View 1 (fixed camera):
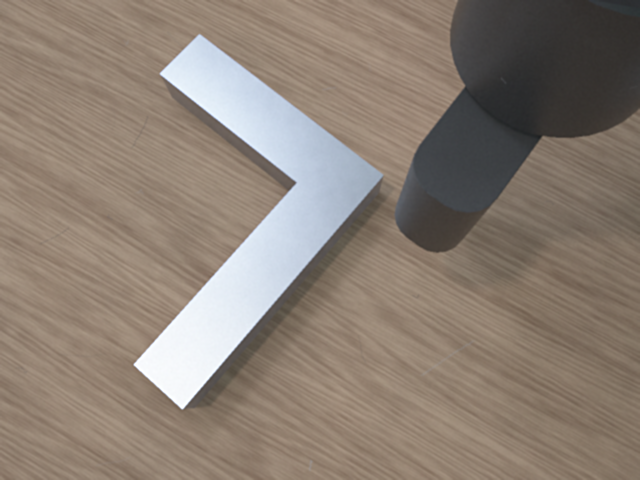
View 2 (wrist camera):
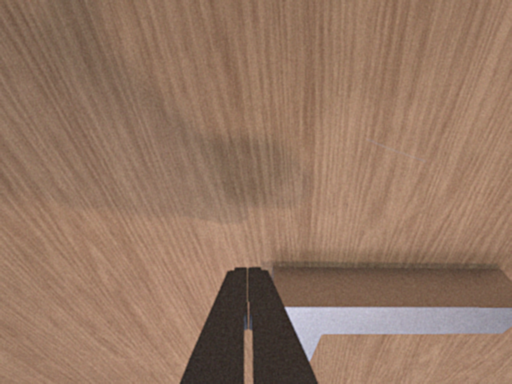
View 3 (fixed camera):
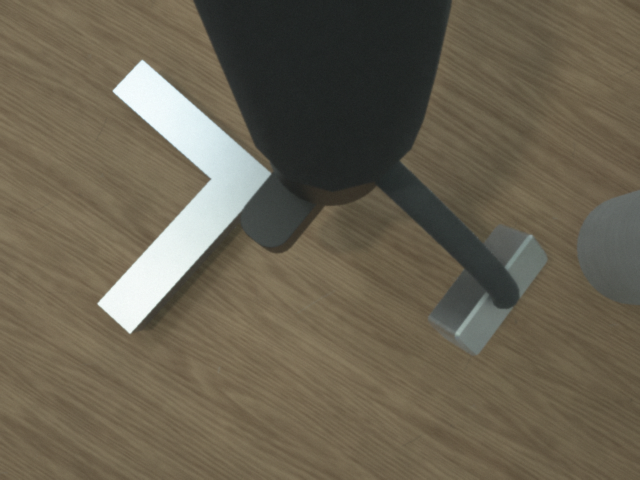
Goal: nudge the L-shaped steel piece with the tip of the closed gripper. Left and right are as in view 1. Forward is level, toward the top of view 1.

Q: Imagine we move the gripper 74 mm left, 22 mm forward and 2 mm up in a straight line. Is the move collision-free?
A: Yes.
